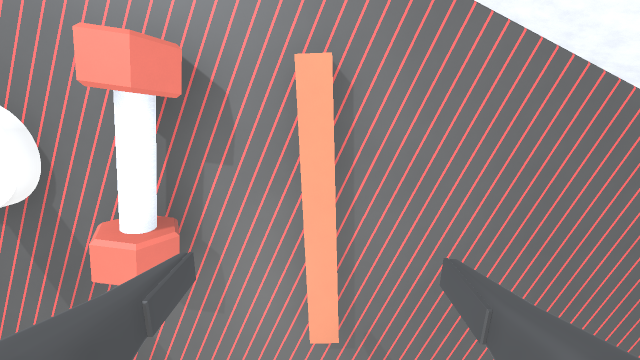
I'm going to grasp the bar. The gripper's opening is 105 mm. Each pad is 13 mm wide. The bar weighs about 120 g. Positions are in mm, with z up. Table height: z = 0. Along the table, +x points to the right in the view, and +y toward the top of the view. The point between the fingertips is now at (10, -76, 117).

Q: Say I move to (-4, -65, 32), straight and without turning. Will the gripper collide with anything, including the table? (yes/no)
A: no

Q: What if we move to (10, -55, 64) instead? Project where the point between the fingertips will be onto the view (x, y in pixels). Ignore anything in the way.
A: (319, 188)

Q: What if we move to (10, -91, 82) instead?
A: (319, 257)

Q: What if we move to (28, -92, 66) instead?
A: (347, 246)

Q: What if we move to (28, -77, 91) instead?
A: (354, 242)

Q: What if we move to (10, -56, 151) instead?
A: (316, 272)

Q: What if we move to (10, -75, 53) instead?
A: (319, 213)

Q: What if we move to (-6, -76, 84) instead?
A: (290, 235)

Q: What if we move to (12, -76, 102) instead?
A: (323, 251)
